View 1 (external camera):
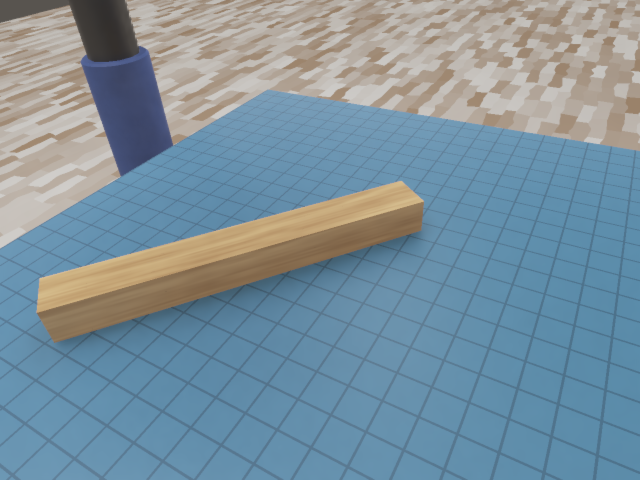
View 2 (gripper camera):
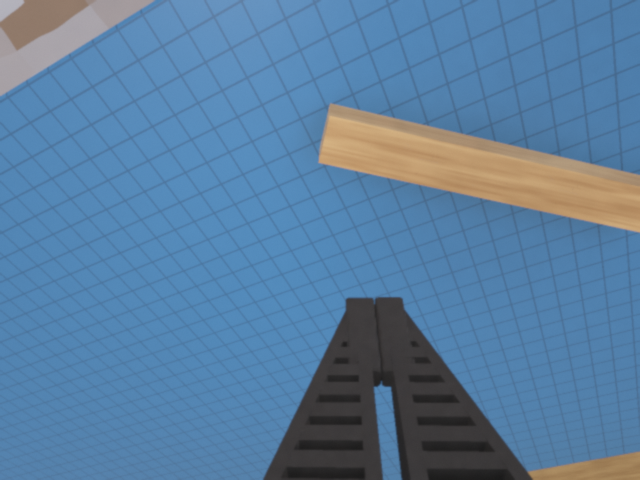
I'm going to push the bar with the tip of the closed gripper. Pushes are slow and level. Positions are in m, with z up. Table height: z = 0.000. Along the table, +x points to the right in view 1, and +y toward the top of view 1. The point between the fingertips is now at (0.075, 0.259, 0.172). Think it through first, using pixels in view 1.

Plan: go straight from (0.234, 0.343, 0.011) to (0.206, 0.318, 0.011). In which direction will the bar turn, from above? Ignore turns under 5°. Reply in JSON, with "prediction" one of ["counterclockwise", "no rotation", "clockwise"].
Center of mass: (248, 252)
Path: (339, 204) to (300, 225)
The line of the push goes through the center of mass.
That leaves almost no lever to turn it.
Answer: {"prediction": "no rotation"}
